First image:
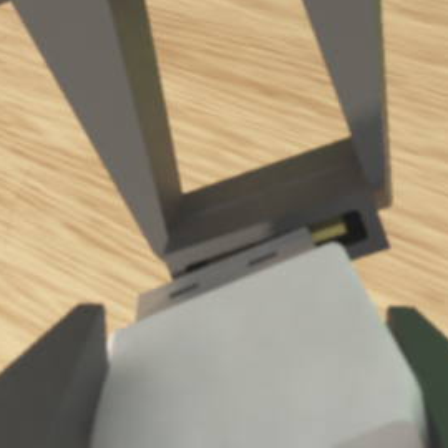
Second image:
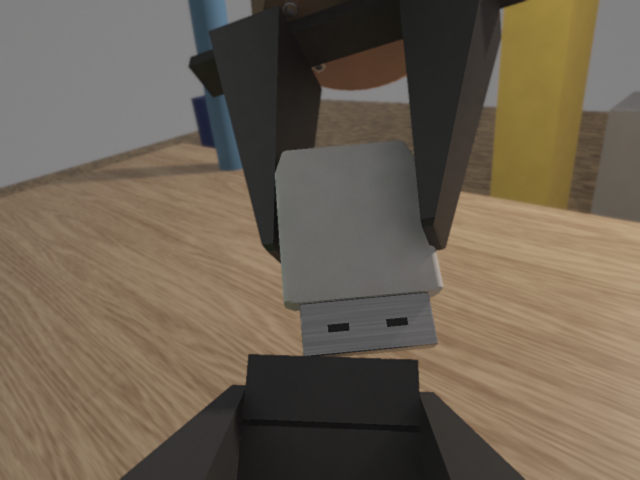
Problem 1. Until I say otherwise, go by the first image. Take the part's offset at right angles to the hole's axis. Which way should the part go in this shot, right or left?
It should go right.

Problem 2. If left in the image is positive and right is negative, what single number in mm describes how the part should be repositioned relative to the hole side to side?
-7.7 mm

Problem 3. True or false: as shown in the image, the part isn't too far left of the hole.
False

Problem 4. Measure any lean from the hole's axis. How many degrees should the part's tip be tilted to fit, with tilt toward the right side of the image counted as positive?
7°

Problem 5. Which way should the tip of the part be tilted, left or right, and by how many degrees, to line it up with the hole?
Right, 7 degrees

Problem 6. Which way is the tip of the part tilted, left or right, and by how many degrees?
Left, 7 degrees

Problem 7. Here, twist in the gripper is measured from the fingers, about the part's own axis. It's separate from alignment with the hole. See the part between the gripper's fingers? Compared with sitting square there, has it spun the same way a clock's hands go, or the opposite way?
It has spun the opposite way to a clock's hands, by 22°.

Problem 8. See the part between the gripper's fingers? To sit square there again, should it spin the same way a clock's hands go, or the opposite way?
It should spin the same way as a clock's hands, by 22°.

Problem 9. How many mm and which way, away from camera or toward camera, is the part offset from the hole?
3.3 mm away from the camera.

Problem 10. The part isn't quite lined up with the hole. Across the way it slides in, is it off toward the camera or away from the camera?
away

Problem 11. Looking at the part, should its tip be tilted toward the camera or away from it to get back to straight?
toward

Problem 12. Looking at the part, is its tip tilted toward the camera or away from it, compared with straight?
away

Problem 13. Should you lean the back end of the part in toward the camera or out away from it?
away
